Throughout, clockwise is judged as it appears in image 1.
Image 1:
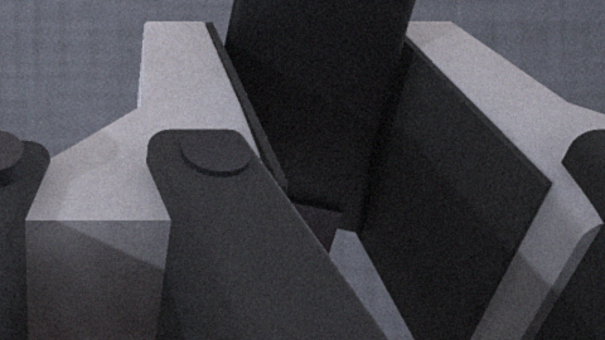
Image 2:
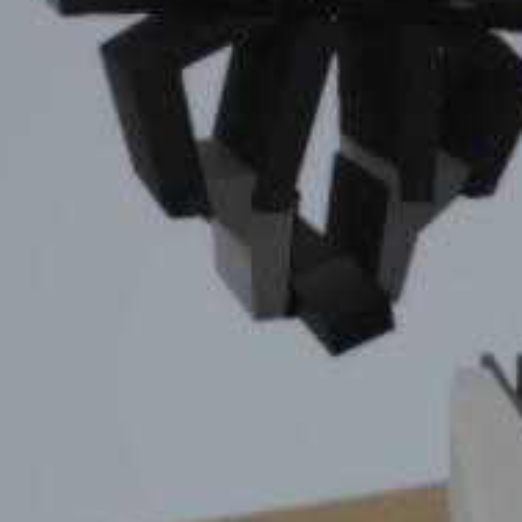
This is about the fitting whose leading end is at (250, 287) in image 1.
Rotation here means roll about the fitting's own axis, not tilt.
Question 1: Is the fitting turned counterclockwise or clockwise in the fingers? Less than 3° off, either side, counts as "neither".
Clockwise
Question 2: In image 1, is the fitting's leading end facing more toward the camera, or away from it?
Away
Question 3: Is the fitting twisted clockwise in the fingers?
Yes
